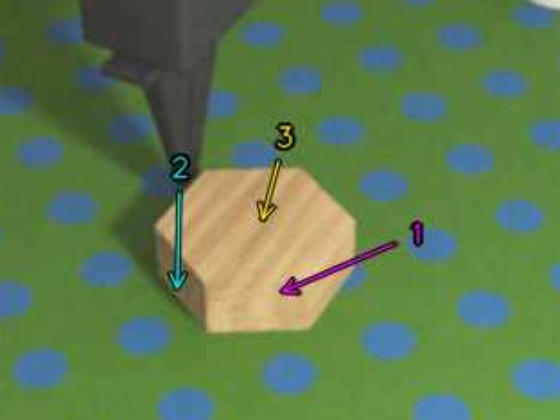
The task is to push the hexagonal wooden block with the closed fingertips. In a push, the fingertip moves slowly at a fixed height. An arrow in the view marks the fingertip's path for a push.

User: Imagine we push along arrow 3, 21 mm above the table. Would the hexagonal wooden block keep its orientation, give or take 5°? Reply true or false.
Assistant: true
